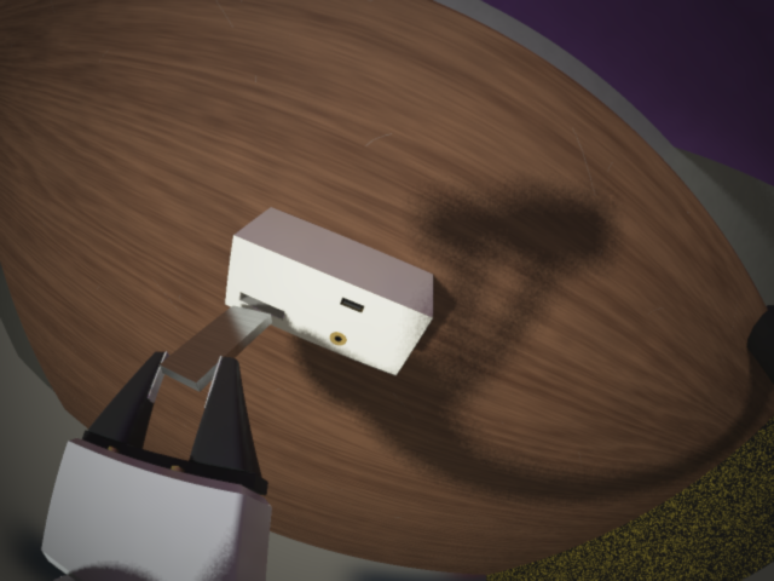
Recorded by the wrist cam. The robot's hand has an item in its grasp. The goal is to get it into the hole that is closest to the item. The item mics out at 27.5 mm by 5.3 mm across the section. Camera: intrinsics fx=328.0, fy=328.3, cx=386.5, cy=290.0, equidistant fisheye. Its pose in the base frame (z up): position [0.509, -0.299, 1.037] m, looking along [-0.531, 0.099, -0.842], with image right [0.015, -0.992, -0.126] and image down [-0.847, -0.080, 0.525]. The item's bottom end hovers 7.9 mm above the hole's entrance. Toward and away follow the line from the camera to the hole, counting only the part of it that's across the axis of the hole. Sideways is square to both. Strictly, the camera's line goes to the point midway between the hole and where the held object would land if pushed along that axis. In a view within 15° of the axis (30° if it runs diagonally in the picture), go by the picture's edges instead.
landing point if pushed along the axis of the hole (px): [258, 305]
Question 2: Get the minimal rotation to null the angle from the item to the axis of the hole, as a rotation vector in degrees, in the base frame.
[10, -4, 0]
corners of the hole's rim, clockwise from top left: [240, 292], [284, 311], [282, 319], [239, 300]
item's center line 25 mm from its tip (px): [223, 337]
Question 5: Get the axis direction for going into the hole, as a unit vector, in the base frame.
[0.00, 0.00, -1.00]
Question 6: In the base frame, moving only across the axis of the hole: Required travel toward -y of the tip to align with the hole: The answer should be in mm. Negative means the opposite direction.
2.0
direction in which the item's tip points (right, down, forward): [0.30, -0.44, 0.85]
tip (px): [252, 313]
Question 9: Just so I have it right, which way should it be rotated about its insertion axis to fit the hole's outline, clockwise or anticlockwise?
Clockwise
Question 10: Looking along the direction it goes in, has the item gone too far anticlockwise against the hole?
Yes
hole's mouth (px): [261, 306]
